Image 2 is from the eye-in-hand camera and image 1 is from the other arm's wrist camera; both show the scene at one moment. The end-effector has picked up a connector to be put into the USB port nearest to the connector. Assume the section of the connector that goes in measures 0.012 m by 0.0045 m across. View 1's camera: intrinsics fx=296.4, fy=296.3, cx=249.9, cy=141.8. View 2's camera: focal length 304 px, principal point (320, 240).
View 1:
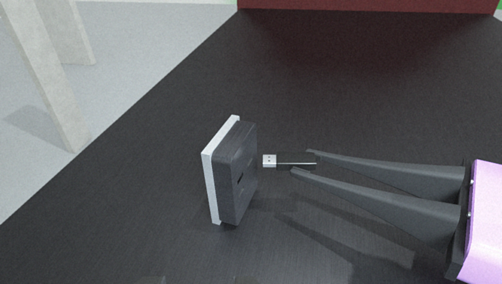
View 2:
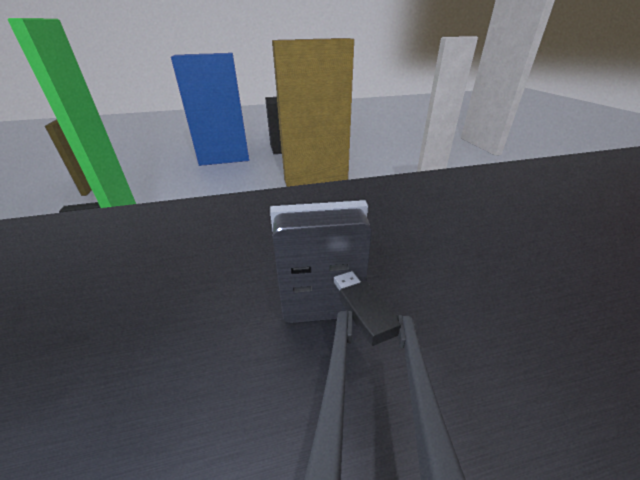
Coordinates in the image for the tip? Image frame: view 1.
(262, 160)
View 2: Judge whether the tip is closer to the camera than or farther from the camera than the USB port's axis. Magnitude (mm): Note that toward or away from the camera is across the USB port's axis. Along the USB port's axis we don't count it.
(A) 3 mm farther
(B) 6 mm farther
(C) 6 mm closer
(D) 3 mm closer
D
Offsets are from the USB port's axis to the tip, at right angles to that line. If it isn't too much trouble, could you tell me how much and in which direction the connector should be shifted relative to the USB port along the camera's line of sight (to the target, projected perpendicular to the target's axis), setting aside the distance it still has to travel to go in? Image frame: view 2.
3 mm away from the camera
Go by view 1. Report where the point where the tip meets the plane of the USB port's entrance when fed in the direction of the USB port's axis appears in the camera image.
(250, 158)
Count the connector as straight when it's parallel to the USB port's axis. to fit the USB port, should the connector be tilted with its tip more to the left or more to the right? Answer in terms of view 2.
right
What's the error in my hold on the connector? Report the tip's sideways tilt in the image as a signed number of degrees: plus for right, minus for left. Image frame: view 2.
-17.2°
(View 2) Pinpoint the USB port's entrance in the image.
(339, 267)
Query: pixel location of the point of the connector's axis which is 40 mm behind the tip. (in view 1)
(308, 161)
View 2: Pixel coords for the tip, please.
(343, 276)
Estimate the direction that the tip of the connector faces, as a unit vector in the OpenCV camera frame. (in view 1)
[-1.00, 0.00, 0.07]
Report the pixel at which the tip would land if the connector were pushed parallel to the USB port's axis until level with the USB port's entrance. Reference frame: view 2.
(339, 263)
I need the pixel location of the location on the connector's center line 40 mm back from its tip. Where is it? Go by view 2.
(379, 326)
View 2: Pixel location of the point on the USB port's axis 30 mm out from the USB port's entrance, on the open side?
(347, 303)
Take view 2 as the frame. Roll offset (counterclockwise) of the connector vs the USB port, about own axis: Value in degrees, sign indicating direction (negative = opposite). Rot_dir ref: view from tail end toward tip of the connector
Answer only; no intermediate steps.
0.2
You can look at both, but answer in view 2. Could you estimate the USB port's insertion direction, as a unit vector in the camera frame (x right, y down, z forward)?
[-0.10, -0.58, 0.81]
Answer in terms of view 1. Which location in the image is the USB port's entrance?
(250, 160)
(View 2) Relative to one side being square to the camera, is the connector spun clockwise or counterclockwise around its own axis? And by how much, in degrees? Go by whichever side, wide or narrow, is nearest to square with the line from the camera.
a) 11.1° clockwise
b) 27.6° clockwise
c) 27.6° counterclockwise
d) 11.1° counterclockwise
b
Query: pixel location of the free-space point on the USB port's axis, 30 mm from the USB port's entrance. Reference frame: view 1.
(282, 167)
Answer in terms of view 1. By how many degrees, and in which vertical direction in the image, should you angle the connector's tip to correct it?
12.0° up
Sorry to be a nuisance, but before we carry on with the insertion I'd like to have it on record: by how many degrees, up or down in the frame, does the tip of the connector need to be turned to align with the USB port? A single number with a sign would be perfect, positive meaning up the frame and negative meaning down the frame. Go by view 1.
+12.0°
